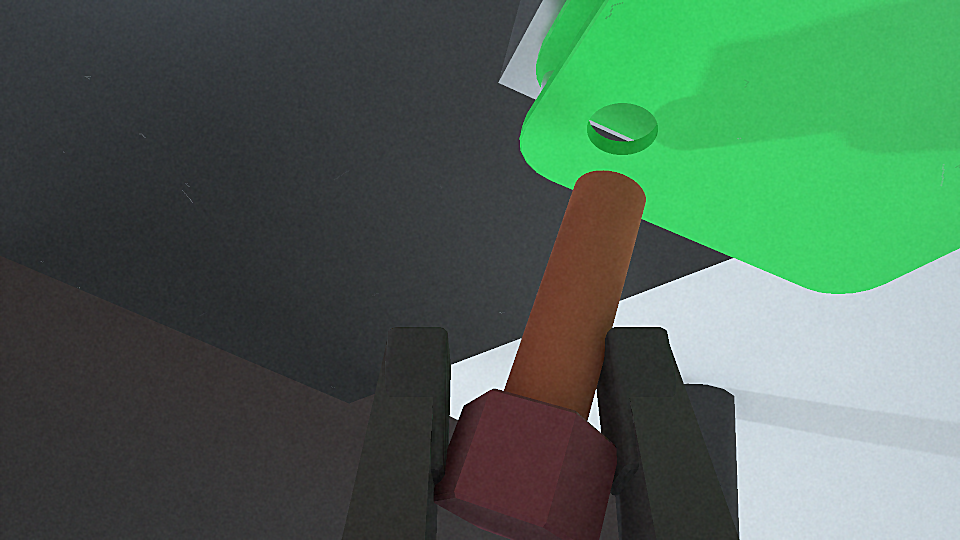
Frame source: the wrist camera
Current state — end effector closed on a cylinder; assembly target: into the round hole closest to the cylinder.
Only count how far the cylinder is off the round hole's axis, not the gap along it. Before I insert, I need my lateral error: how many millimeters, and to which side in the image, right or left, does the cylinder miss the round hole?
1.0 mm, left

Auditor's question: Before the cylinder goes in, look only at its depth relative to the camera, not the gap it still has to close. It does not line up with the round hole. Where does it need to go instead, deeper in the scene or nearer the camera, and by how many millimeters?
Nearer the camera, 1.1 mm

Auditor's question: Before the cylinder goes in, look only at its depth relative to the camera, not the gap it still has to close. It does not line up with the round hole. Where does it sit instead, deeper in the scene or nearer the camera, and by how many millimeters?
Deeper in the scene, 1.1 mm

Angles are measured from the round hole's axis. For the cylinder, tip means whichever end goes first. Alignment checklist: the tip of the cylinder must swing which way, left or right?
left

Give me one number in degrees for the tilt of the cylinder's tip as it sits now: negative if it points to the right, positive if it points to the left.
-8°

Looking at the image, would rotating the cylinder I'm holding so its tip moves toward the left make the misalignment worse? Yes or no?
No
